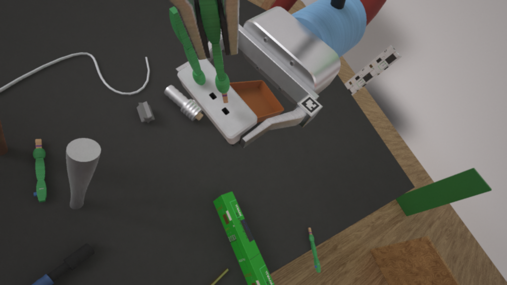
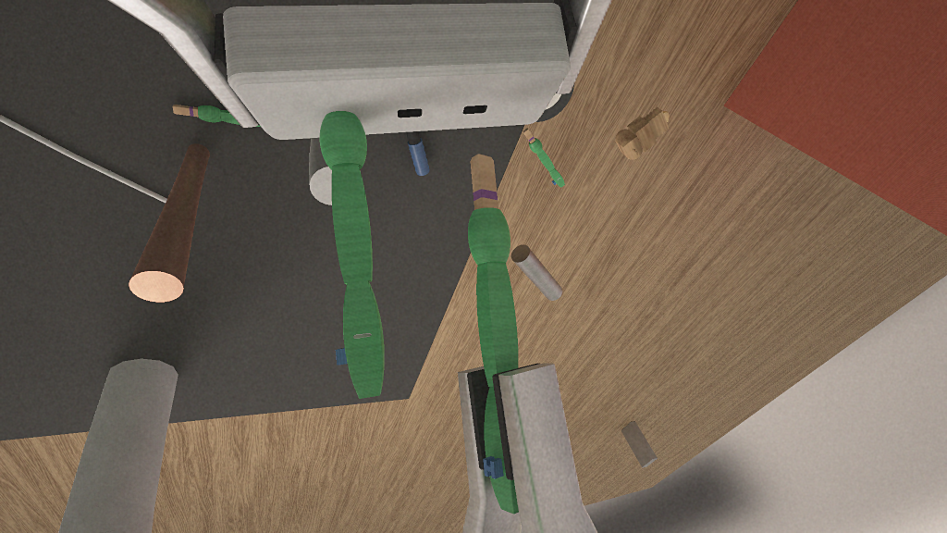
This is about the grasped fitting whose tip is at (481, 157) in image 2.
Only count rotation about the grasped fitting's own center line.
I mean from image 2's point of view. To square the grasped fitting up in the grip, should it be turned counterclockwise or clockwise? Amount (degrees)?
counterclockwise, 3.6°
